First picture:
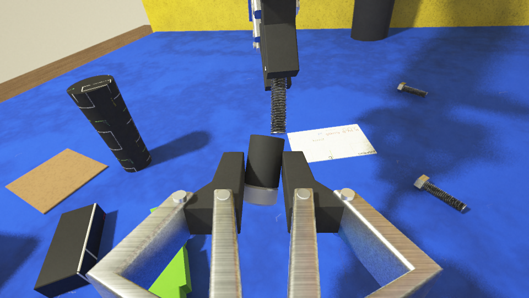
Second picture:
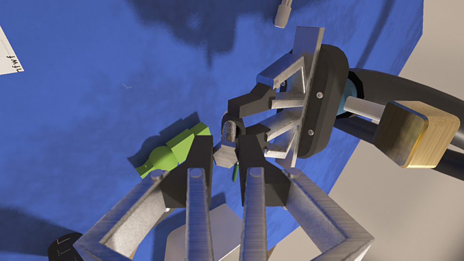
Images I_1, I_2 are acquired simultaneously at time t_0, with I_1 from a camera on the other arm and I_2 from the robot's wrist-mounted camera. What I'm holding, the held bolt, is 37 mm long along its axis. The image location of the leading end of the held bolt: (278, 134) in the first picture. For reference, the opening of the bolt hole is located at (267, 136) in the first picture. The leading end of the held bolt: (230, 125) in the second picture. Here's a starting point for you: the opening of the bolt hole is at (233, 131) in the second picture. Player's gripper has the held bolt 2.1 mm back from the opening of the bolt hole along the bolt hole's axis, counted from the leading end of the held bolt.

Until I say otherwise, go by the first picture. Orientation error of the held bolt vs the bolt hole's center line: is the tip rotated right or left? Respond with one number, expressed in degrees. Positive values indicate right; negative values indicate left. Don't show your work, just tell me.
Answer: 6.9
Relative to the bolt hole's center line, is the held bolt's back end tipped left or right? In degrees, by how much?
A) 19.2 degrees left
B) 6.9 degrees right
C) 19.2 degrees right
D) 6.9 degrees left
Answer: D
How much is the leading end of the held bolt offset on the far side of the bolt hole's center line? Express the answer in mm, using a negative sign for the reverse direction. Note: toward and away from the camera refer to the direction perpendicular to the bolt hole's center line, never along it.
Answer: 2.6
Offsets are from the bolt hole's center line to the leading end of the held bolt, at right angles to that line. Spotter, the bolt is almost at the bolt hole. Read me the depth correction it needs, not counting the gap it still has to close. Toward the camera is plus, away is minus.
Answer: +2.6 mm
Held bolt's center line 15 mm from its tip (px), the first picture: (278, 103)
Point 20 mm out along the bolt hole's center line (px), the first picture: (273, 94)
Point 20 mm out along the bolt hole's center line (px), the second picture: (234, 143)
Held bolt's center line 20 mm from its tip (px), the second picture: (227, 141)
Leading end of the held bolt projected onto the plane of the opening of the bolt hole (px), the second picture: (229, 124)
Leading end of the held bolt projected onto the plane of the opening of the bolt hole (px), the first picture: (277, 138)
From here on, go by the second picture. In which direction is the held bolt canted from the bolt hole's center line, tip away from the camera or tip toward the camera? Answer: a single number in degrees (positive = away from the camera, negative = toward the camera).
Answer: -6.2
